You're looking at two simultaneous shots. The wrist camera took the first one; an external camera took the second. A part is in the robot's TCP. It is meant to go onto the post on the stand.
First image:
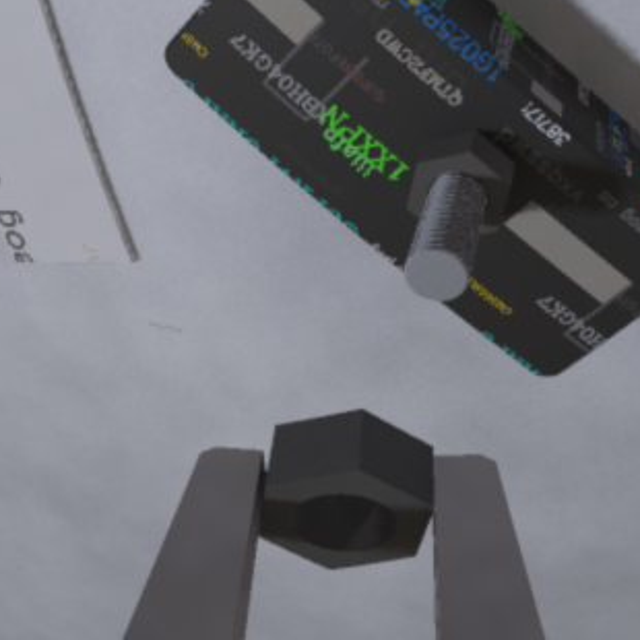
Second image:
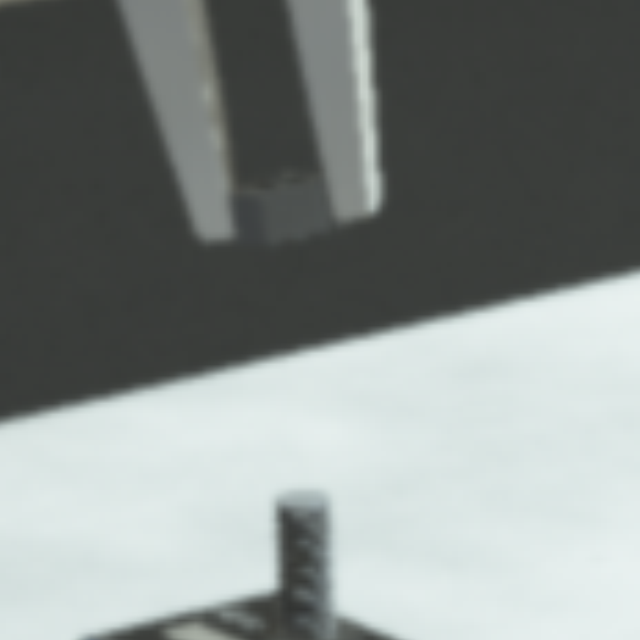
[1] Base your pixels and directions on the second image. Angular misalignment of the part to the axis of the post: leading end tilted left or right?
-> Right

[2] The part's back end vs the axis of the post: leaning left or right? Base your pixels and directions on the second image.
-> Left

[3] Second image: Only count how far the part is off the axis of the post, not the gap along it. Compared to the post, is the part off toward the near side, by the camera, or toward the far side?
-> Toward the near side, 6.4 mm.

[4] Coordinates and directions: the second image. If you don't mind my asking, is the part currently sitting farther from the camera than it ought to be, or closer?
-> closer

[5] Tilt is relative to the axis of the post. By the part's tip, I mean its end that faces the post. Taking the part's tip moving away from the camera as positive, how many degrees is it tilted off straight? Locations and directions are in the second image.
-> -7°

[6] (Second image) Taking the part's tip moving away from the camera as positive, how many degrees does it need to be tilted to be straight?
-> 7°

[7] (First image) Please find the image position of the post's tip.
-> [436, 276]

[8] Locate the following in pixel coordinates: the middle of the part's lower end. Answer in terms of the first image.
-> [347, 461]

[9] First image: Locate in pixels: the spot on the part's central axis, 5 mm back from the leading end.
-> [344, 506]

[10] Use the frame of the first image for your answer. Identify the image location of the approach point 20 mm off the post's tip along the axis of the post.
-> [404, 387]

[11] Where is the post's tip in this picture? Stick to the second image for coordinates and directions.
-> [302, 497]

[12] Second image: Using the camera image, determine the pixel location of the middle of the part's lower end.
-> [293, 234]

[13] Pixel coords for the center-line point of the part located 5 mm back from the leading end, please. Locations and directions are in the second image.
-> [286, 196]

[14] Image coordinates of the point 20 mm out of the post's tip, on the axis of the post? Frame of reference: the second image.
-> [298, 349]

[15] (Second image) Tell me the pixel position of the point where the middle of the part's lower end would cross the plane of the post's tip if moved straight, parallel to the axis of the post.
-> [301, 511]

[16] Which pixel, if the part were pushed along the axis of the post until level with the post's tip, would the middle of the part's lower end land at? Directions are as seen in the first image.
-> [424, 232]
